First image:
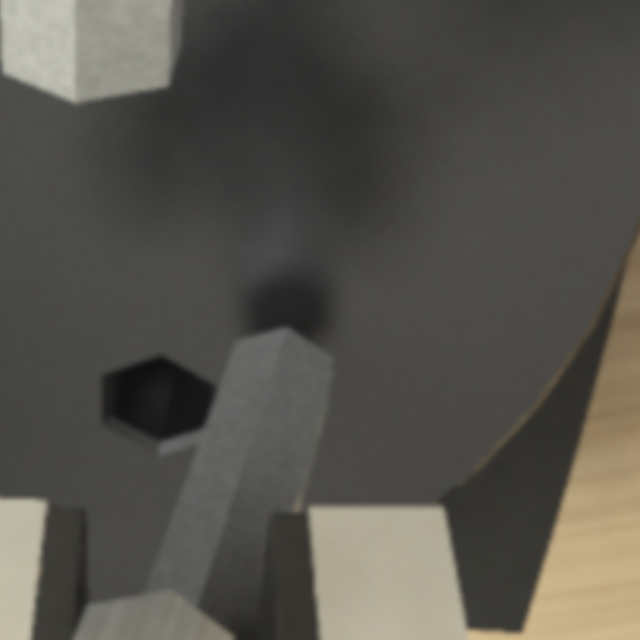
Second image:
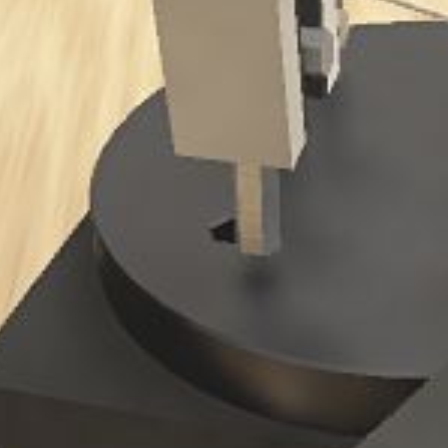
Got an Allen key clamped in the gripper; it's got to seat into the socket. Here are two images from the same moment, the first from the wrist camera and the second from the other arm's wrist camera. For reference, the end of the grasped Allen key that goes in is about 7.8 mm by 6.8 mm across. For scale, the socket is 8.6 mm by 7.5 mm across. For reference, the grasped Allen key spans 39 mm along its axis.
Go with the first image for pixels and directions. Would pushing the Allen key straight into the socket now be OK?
Not yet. Swing the Allen key's rear end 7° right, pivoting on its tip. Shift the Allen key 8.3 mm left and 8.1 mm away from the camera. Then push it straight in.

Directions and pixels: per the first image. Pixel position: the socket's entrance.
[160, 406]

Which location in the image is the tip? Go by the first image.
[284, 367]

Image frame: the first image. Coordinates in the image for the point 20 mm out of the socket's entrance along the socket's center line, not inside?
[116, 611]

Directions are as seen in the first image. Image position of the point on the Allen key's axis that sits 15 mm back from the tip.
[236, 522]

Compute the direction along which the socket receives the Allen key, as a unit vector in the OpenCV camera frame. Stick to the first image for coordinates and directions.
[0.13, -0.51, 0.85]

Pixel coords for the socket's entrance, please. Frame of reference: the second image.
[234, 228]

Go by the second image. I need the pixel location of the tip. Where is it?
[258, 247]

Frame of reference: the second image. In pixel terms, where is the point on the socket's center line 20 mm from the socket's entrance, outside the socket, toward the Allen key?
[226, 129]

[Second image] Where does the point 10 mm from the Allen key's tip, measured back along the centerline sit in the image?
[256, 193]

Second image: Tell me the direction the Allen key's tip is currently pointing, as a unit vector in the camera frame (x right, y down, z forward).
[0.00, 0.88, 0.47]

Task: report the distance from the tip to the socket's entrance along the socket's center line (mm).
3.1 mm

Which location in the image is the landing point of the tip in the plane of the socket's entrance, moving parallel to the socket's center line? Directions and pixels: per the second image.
[259, 262]

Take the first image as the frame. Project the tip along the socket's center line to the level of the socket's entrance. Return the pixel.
[287, 339]

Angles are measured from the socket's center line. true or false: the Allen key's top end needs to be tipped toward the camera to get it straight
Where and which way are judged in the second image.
true

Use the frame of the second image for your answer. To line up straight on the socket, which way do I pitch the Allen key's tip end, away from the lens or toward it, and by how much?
Away from the lens, 7°

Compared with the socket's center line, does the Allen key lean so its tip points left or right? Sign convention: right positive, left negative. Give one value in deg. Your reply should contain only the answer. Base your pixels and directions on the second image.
-2
